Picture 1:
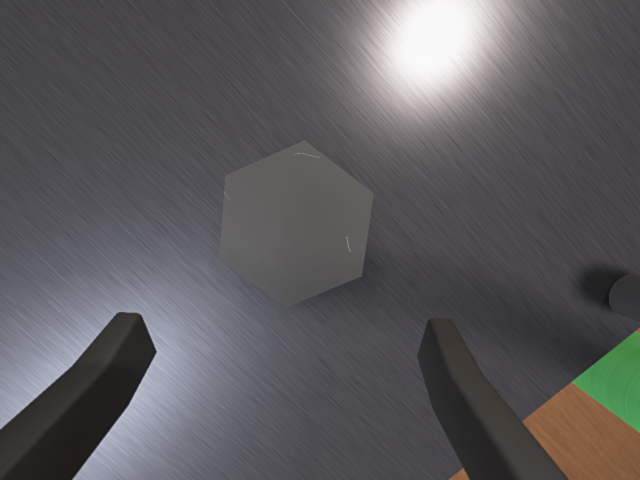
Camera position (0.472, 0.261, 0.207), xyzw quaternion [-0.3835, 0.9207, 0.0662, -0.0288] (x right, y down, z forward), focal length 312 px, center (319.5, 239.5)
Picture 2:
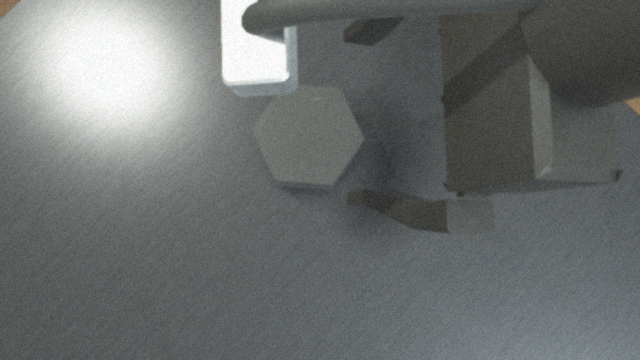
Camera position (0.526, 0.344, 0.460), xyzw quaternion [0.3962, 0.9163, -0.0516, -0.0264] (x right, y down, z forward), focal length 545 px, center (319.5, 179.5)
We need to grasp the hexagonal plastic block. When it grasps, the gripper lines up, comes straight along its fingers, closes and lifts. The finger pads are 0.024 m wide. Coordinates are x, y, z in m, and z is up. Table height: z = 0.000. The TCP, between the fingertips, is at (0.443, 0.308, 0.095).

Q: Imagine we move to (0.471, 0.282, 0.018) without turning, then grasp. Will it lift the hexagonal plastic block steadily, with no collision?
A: Yes

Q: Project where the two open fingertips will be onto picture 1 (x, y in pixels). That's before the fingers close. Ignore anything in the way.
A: (210, 218) and (380, 221)

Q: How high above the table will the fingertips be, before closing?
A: 0.018 m

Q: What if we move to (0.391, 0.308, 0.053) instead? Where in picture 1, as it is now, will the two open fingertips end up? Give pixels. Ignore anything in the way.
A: (267, 365) and (462, 369)

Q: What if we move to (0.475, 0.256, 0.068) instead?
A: (204, 177) and (439, 182)

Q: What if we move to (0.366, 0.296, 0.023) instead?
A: (317, 353) and (480, 356)

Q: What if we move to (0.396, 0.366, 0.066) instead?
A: (174, 448) and (379, 451)
